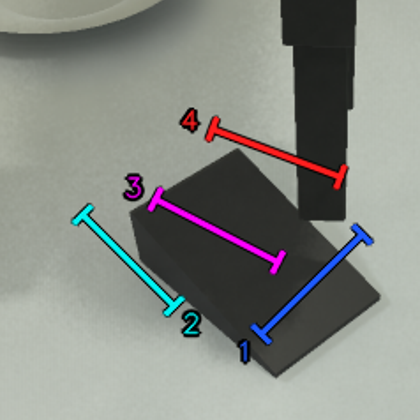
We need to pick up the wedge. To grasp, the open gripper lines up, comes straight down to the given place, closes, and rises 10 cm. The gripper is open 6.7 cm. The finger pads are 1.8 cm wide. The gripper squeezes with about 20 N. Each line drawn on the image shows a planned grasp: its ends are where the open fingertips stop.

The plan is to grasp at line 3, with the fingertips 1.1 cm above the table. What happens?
A finger hits the wedge on the way in.
